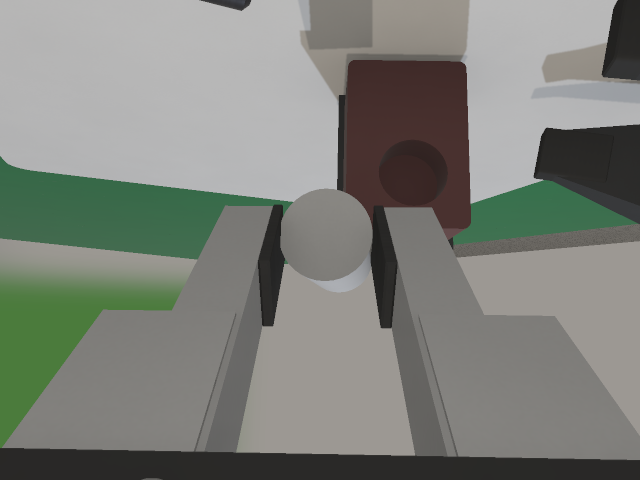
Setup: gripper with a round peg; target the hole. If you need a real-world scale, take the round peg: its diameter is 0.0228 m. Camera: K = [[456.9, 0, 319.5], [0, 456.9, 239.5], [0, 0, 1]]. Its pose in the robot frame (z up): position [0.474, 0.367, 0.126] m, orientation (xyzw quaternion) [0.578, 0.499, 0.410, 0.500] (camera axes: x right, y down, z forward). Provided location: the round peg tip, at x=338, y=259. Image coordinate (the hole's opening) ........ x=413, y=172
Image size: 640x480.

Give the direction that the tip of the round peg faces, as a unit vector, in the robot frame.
[1.00, -0.06, 0.00]

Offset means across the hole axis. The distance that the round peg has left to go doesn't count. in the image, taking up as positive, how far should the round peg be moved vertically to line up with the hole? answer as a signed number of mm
+32.4 mm

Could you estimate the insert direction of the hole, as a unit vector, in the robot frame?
[0.99, -0.15, 0.00]

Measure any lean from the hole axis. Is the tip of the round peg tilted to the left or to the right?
The tip is tilted to the right.

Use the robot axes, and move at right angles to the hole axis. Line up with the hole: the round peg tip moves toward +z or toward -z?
-z

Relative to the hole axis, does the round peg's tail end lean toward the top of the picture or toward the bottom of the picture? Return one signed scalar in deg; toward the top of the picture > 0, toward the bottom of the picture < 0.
0
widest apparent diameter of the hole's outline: 69 px
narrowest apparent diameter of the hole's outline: 65 px
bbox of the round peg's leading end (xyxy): [306, 227, 371, 292]
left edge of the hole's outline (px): x=378, y=172
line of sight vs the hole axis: 21 deg
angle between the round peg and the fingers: 38 deg
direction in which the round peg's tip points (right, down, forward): [0.11, 0.17, 0.98]
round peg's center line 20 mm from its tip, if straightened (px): x=340, y=251
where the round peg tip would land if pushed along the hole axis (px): x=338, y=260
